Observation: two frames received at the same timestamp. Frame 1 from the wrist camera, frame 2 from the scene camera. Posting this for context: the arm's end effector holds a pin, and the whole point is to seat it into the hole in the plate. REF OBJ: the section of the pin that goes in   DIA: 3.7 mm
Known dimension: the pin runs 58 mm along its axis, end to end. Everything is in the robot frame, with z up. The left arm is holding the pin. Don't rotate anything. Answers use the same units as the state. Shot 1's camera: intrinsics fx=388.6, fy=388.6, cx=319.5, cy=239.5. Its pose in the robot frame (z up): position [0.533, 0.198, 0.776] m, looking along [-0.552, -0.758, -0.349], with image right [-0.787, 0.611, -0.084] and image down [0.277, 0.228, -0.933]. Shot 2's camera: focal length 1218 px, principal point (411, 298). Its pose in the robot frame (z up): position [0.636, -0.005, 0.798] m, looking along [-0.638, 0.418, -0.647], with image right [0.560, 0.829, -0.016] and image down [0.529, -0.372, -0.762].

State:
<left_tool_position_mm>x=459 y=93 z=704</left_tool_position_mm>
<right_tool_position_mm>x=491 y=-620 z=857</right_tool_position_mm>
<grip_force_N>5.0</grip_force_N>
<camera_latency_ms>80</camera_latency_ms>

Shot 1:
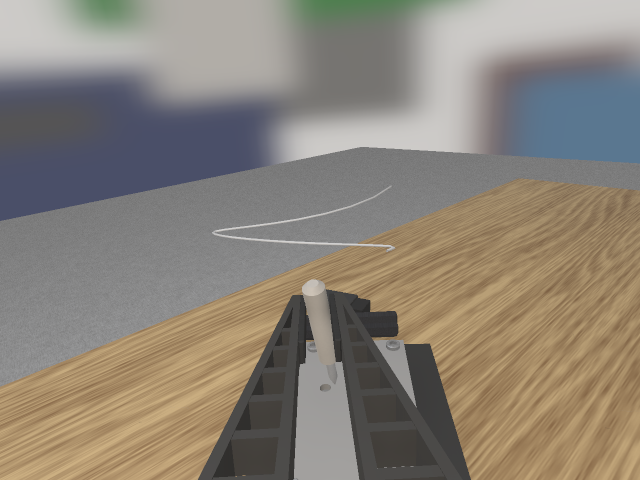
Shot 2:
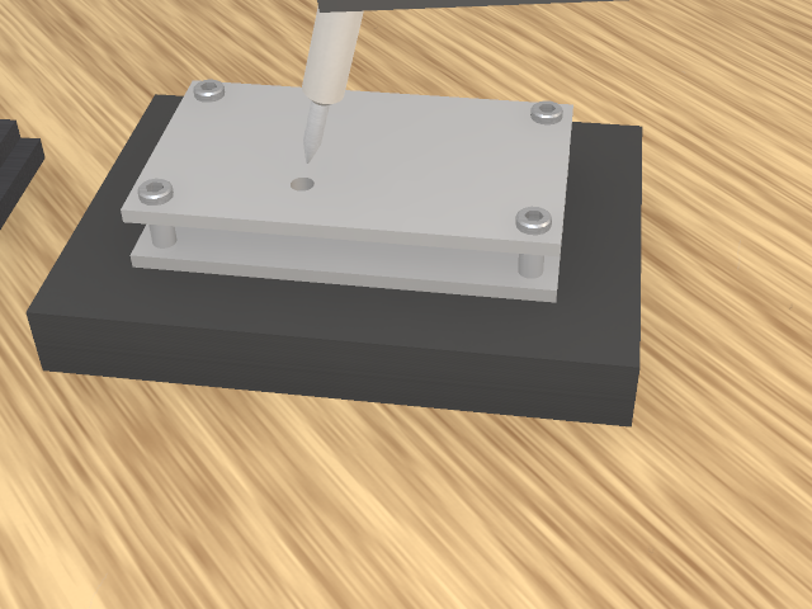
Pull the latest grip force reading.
5.0 N
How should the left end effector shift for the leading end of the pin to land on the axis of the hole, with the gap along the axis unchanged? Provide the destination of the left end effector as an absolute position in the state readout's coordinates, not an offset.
x=462 y=90 z=704
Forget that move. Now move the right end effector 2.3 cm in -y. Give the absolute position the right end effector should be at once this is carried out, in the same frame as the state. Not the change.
x=491 y=-643 z=857
